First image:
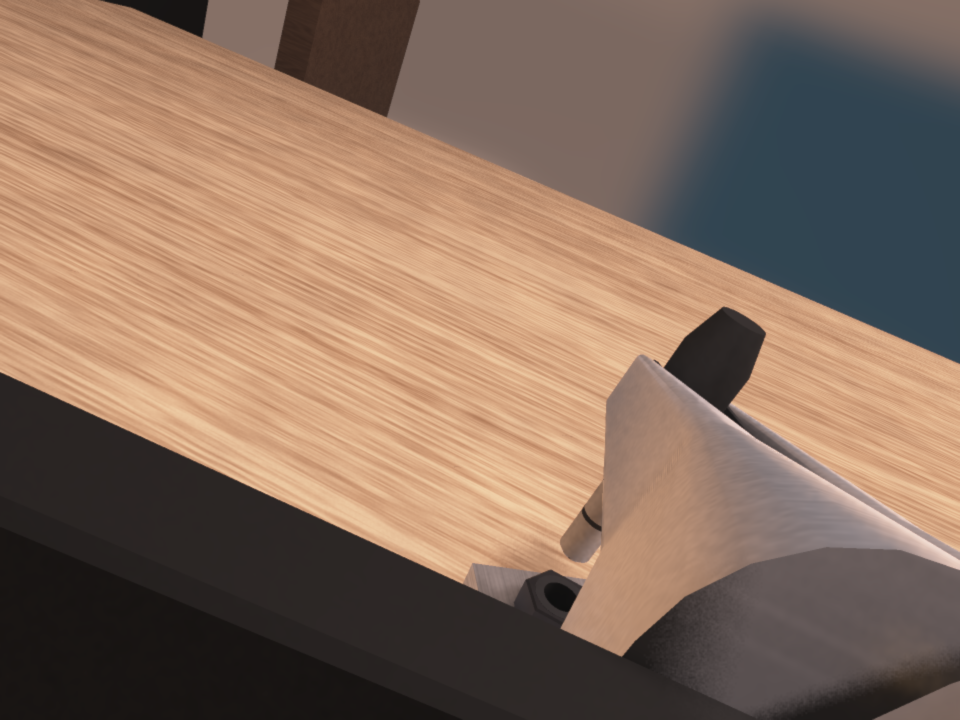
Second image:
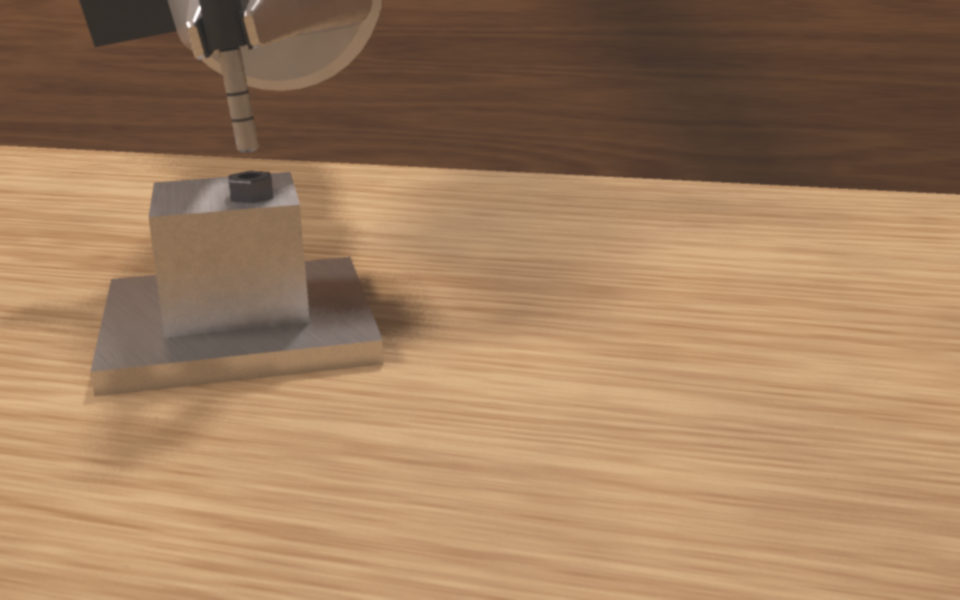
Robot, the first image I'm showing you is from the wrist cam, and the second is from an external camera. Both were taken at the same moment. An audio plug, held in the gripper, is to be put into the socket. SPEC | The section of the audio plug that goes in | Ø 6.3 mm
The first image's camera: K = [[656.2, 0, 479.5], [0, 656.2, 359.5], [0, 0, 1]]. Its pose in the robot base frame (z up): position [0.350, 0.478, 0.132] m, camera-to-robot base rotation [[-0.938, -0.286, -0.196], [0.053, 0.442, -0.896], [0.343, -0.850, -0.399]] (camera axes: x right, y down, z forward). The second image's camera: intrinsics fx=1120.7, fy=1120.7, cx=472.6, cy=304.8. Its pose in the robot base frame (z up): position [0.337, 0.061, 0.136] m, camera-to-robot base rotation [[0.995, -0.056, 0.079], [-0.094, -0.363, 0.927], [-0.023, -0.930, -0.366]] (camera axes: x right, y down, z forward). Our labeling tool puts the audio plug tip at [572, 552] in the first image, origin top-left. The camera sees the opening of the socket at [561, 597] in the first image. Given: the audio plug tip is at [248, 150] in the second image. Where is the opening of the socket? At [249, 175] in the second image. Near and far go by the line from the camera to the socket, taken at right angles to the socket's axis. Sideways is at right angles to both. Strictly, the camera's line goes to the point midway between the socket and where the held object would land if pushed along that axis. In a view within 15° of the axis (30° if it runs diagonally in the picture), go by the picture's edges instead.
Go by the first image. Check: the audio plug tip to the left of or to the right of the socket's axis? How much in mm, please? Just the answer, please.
Left, 2.1 mm
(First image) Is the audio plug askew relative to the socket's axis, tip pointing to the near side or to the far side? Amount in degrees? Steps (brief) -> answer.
If it were straight, the audio plug would be seen about 55° from end-on
It's seen about 55° from end-on
Its top leans 55 - 55 = 0°
Answer: 0°
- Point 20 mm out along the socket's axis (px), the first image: [606, 515]
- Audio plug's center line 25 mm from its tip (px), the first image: [646, 453]
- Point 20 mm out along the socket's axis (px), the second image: [243, 109]
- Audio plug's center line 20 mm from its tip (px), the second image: [235, 82]
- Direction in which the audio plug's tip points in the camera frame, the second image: [0.13, 0.94, 0.32]
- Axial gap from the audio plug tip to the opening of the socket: 8.3 mm
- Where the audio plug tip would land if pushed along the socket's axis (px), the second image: [251, 178]
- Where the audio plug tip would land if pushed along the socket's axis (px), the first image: [555, 584]
